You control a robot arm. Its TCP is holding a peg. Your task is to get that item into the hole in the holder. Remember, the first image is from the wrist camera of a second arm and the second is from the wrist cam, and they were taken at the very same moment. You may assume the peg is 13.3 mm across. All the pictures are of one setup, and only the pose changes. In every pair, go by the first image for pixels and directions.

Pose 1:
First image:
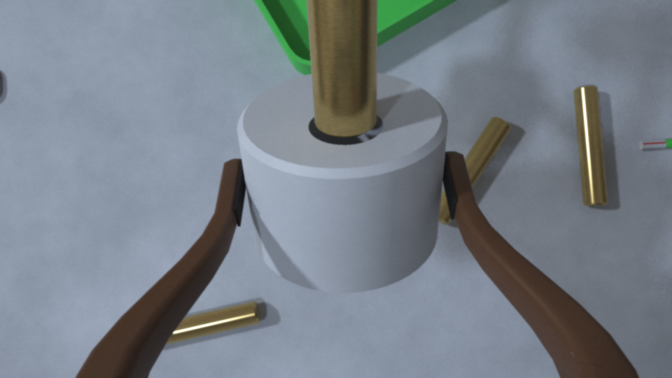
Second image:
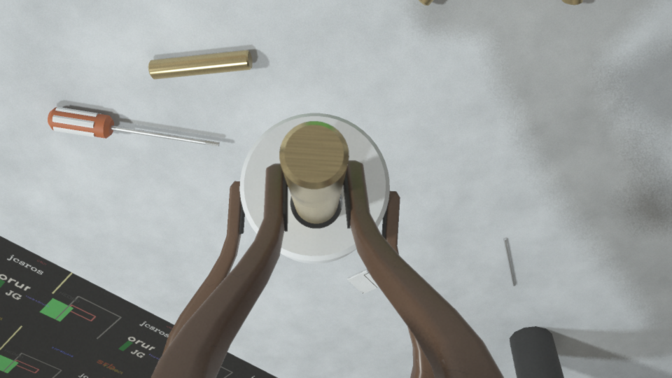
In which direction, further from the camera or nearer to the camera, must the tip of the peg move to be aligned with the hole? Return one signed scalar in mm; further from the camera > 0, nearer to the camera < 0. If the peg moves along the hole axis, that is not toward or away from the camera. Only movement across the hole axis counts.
0
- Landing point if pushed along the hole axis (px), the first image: x=345, y=125
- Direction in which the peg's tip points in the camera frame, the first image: [0.04, 0.80, 0.59]

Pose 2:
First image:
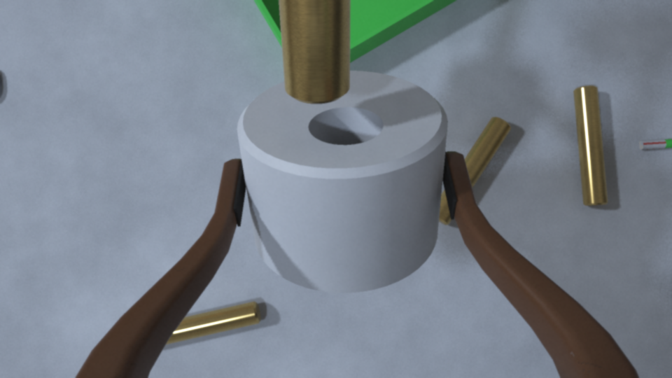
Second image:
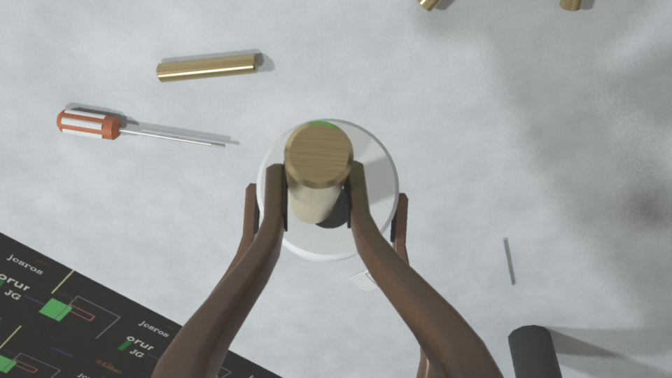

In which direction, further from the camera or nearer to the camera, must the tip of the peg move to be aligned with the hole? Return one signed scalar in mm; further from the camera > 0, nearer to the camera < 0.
1
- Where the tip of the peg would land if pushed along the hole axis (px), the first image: x=319, y=128
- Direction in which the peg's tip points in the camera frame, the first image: [0.01, 0.81, 0.59]

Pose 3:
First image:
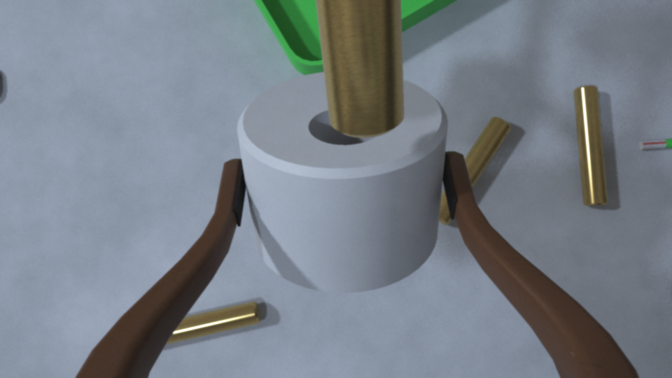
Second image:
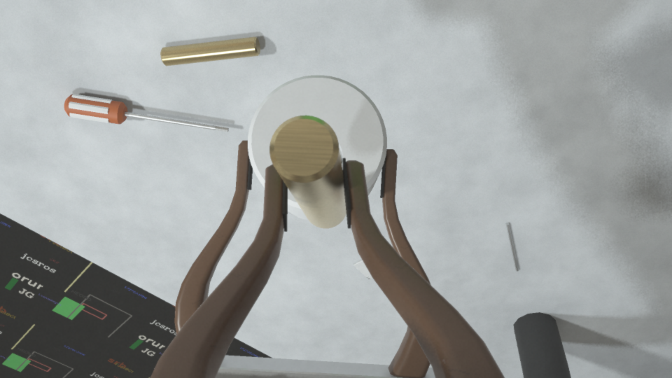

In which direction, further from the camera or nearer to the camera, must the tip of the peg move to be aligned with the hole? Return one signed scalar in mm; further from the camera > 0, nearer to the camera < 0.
18
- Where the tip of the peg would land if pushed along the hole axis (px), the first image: x=367, y=173
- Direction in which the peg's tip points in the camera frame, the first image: [0.09, 0.82, 0.57]
